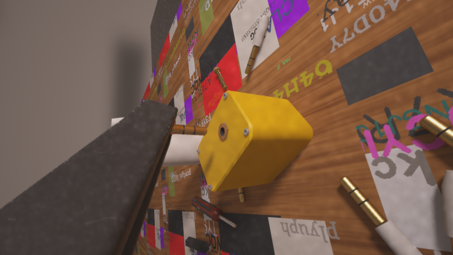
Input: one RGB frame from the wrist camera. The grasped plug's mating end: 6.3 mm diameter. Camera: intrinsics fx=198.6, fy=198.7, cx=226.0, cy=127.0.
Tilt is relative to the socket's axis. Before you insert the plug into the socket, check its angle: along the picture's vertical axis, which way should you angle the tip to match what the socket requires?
Up
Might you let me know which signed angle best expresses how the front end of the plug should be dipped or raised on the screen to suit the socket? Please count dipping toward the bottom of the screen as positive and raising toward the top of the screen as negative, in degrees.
-2.4°
